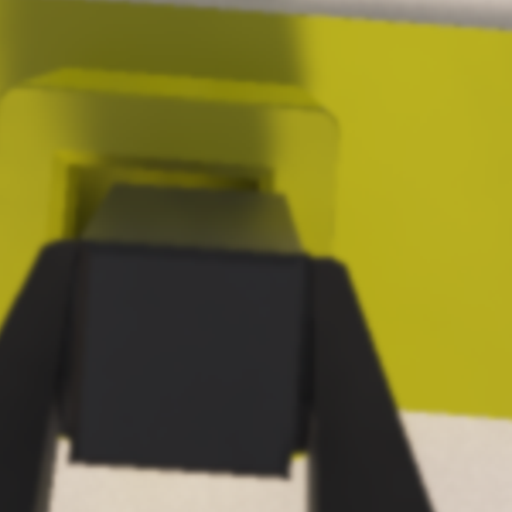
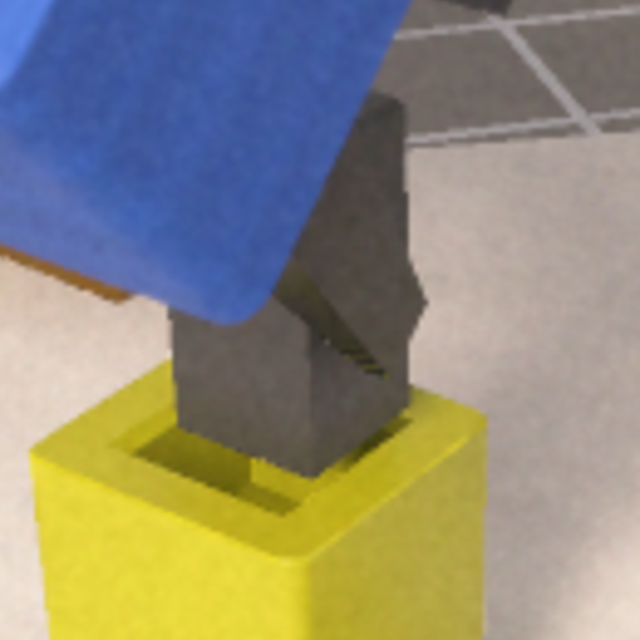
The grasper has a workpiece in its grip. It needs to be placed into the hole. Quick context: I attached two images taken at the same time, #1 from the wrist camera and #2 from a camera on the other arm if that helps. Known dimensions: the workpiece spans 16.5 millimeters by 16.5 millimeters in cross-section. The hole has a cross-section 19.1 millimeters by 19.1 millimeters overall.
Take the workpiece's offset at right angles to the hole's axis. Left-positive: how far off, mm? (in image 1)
-3.9 mm

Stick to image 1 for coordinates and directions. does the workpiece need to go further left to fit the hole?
yes

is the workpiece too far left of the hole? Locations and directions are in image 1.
no
